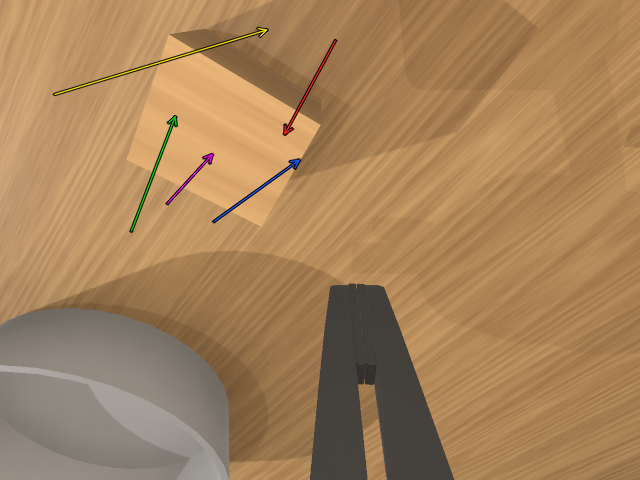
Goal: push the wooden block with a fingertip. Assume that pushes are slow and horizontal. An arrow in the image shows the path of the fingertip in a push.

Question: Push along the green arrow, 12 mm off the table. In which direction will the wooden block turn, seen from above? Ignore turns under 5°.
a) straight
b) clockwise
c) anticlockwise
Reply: b

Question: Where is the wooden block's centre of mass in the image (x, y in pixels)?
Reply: (233, 127)
